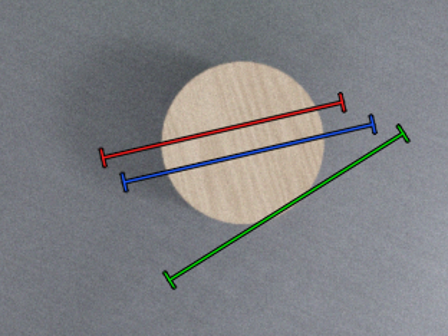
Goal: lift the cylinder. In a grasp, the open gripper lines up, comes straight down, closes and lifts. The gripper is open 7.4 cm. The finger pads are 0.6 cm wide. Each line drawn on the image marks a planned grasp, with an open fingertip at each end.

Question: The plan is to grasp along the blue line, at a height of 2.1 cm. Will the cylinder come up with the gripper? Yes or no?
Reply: Yes
